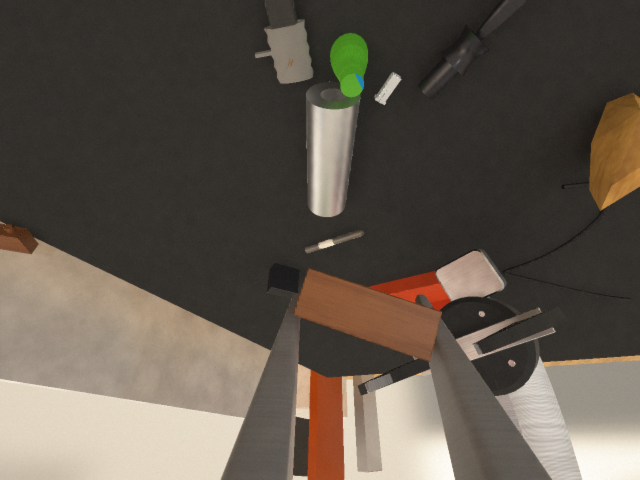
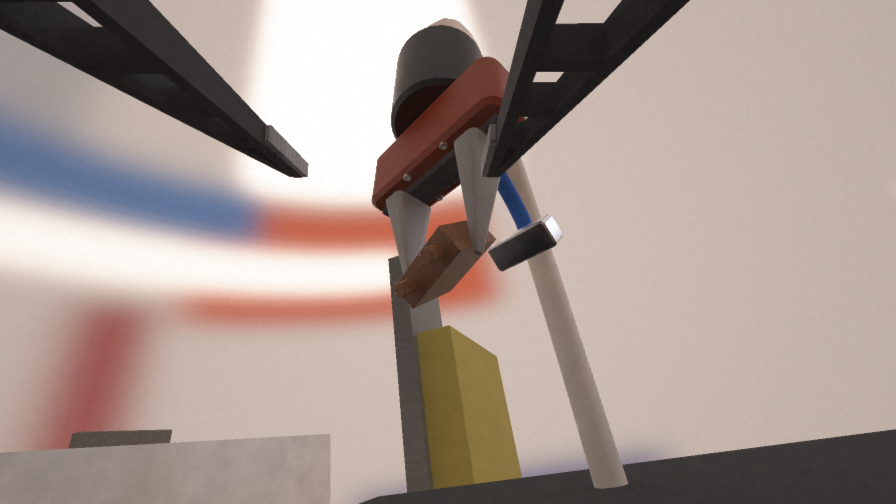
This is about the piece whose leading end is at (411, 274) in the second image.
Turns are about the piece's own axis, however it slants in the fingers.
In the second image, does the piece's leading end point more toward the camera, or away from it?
Toward

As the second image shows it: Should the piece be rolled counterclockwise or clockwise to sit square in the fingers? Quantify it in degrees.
Clockwise, 18°

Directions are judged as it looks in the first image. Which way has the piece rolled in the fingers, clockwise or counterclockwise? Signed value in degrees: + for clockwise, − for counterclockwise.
+18

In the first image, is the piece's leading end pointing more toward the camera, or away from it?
Away
